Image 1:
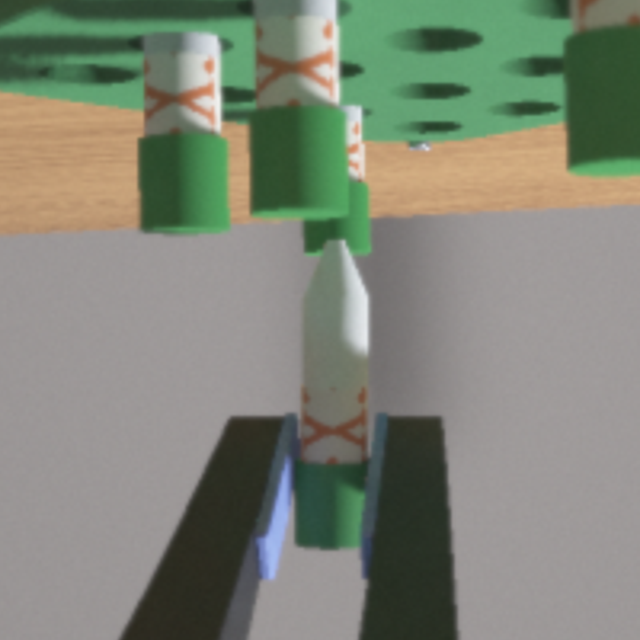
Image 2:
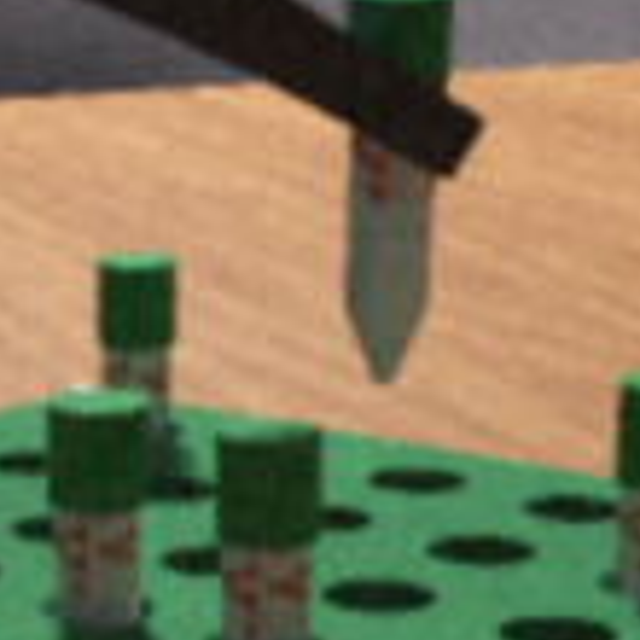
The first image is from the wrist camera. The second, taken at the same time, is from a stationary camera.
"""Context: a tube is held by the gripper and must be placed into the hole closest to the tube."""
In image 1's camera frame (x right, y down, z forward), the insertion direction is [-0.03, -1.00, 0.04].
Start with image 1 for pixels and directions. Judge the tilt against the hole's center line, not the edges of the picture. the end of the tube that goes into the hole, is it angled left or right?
right
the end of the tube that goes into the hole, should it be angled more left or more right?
left
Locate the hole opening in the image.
(317, 70)
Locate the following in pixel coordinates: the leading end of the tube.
(335, 240)
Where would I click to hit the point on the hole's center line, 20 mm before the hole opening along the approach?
(321, 223)
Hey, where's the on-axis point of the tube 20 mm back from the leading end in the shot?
(335, 394)
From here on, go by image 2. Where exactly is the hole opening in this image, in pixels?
(378, 595)
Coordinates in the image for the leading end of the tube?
(382, 381)
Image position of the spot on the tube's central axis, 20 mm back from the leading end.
(391, 185)
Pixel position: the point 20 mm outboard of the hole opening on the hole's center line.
(385, 407)
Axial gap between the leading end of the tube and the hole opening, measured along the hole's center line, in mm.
22.3 mm
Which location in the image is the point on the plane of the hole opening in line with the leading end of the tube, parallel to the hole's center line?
(374, 590)
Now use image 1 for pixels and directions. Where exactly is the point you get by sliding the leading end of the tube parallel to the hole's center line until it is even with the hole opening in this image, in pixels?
(331, 70)
